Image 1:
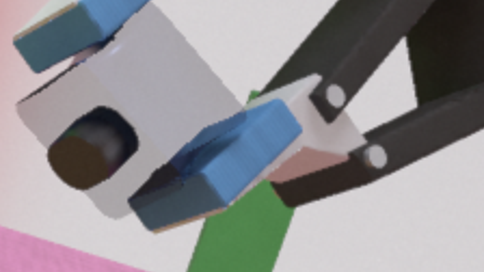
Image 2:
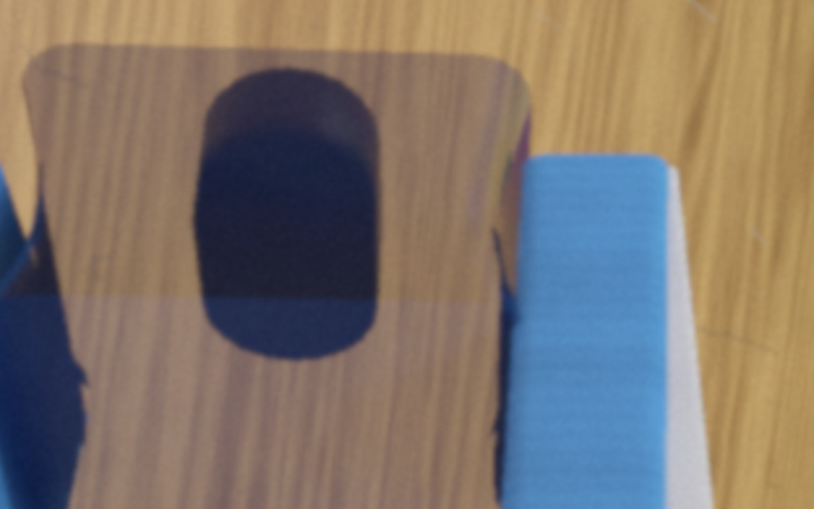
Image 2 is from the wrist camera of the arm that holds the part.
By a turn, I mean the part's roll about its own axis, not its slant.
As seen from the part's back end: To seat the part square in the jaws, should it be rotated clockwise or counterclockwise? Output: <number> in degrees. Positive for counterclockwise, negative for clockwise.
4.6
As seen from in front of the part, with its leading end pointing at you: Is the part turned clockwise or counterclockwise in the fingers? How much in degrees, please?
4.6 degrees counterclockwise
